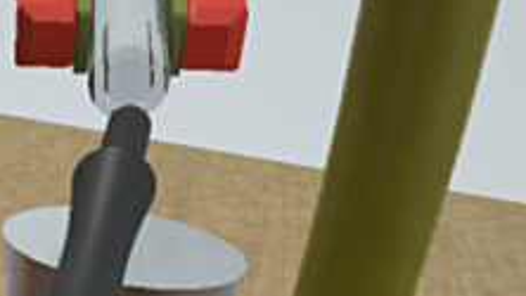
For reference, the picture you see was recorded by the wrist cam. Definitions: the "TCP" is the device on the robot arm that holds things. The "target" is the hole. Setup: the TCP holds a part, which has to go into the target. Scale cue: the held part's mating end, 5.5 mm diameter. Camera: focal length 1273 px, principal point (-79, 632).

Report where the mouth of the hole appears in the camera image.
(128, 84)
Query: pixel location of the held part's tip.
(129, 124)
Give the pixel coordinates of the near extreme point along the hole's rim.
(128, 60)
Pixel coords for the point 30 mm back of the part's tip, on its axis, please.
(89, 277)
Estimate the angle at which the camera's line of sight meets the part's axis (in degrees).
31 degrees
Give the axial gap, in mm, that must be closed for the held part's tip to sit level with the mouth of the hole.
9 mm
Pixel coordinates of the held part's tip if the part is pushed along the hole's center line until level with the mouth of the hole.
(128, 85)
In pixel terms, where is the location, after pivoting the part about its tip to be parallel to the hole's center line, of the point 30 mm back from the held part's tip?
(135, 274)
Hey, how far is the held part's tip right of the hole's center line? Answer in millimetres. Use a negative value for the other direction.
0
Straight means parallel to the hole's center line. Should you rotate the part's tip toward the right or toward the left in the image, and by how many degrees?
Toward the left, 9°
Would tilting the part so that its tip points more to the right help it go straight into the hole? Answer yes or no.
no
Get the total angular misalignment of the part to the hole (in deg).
9 degrees
